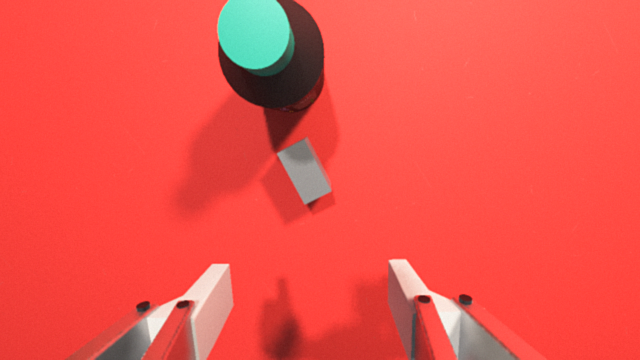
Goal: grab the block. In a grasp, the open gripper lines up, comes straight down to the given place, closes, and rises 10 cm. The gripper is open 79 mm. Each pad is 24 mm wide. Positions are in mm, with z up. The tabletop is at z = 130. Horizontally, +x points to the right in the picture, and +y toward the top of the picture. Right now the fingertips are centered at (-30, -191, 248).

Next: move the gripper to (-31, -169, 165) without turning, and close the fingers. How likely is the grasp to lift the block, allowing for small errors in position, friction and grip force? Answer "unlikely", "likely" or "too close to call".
too close to call

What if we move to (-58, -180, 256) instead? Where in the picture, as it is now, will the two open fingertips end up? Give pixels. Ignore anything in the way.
(166, 273) and (333, 269)

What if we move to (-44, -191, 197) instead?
(234, 243) and (350, 240)
